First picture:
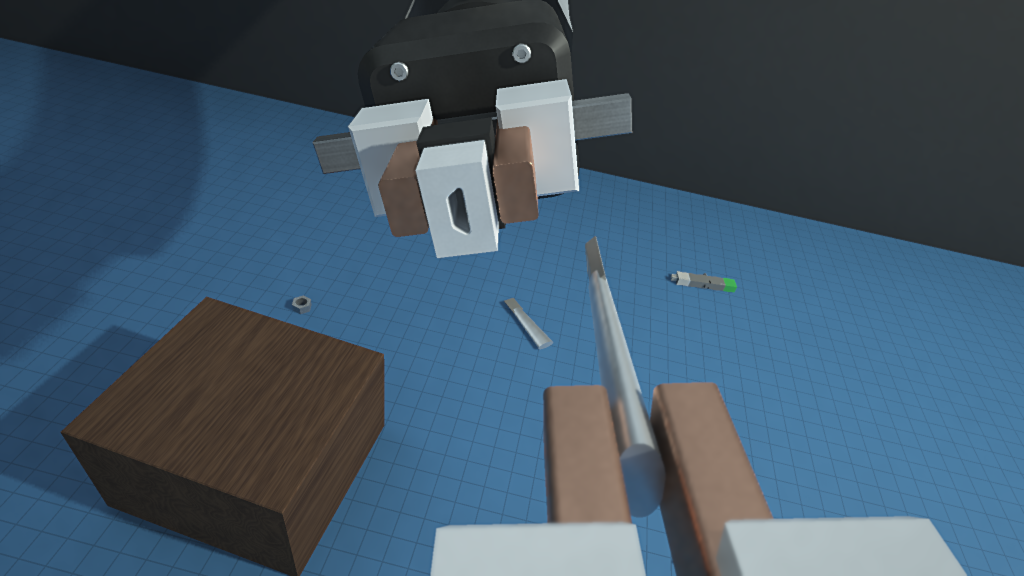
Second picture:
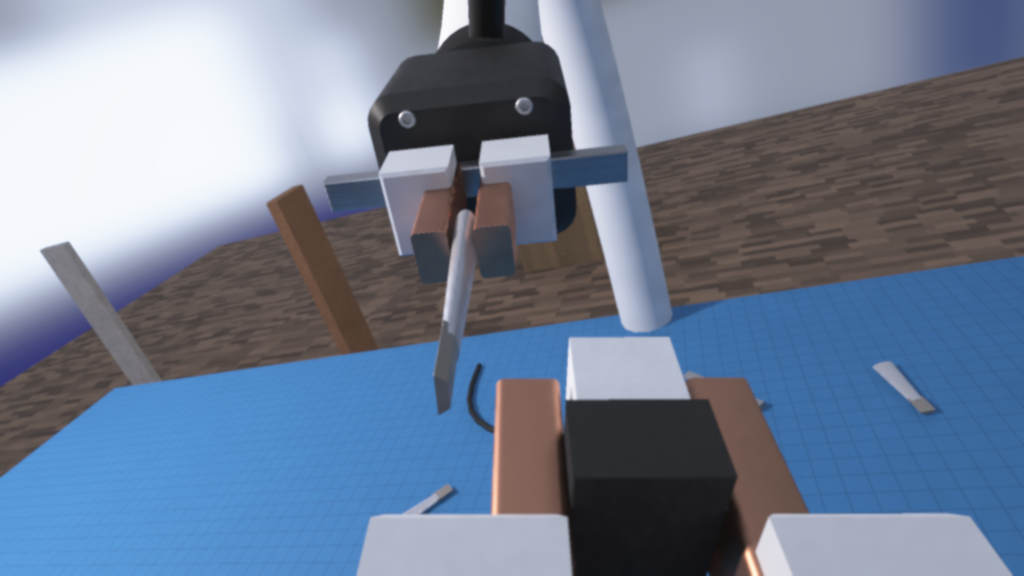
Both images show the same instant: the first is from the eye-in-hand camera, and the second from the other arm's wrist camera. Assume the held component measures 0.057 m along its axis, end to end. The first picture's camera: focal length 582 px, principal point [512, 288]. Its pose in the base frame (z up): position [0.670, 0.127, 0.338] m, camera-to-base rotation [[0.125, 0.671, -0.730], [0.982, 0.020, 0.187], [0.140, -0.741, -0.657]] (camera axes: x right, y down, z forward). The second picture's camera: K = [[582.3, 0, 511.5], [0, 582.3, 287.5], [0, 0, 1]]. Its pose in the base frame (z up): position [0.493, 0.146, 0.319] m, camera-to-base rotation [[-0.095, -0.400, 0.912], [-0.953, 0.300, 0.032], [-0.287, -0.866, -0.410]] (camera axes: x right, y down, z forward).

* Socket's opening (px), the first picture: [458, 212]
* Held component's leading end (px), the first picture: [591, 256]
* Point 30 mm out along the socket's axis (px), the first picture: [444, 288]
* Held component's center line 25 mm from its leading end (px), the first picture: [607, 328]
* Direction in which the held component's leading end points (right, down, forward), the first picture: [0.01, -0.55, 0.84]
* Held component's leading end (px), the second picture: [442, 396]
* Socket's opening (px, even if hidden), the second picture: [612, 392]
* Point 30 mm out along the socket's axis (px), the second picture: [591, 282]
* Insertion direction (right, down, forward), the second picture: [-0.01, 0.56, -0.83]
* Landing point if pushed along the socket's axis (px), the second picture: [436, 437]
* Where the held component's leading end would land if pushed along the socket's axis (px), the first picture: [587, 235]
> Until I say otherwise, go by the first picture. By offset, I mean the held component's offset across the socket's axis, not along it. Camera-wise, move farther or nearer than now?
Nearer
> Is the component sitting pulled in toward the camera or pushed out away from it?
Pushed out away from the camera, 6.6 mm.
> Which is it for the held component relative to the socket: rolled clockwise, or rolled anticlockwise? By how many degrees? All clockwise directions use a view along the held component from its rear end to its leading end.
0°
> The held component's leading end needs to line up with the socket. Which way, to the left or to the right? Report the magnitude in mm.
28.1 mm left
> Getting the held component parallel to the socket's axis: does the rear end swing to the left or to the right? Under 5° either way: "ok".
ok
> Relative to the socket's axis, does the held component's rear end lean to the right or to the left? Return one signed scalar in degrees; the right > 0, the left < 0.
0
